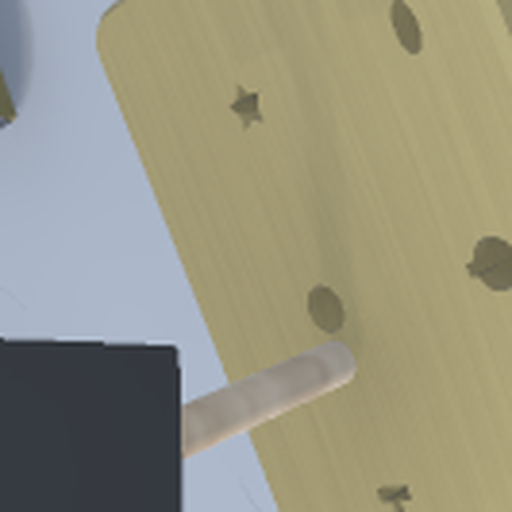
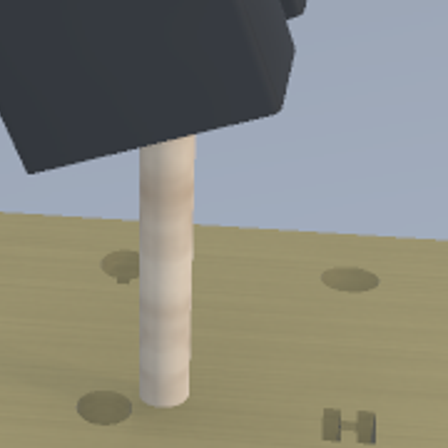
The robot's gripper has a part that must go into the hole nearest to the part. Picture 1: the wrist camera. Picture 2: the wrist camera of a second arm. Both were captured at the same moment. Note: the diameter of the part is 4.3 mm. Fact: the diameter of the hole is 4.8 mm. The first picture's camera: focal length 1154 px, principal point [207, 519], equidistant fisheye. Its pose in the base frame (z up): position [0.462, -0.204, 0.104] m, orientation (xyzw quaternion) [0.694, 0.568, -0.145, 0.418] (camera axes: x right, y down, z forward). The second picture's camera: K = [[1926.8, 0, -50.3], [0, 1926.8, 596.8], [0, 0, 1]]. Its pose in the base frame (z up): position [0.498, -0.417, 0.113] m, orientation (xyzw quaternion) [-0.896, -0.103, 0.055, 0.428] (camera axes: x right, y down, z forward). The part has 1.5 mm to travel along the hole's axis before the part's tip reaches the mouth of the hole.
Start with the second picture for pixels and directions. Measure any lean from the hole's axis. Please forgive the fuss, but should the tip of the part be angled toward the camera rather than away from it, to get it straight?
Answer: No

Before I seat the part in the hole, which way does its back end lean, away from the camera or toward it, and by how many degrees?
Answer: Away from the camera, by 2 degrees.

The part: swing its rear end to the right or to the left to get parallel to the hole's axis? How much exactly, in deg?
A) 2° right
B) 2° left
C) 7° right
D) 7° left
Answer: A

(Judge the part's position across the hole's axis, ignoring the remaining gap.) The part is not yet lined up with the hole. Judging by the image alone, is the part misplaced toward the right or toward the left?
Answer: Toward the right
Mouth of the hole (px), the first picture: [325, 309]
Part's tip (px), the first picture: [338, 361]
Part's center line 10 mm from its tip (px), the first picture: [266, 394]
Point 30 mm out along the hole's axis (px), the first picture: [77, 427]
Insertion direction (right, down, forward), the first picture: [0.73, -0.42, 0.53]
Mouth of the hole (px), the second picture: [104, 407]
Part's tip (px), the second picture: [163, 392]
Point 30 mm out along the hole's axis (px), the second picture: [117, 95]
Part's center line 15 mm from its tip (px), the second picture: [166, 240]
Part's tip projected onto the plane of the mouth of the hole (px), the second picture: [162, 406]
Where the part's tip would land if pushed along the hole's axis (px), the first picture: [348, 356]
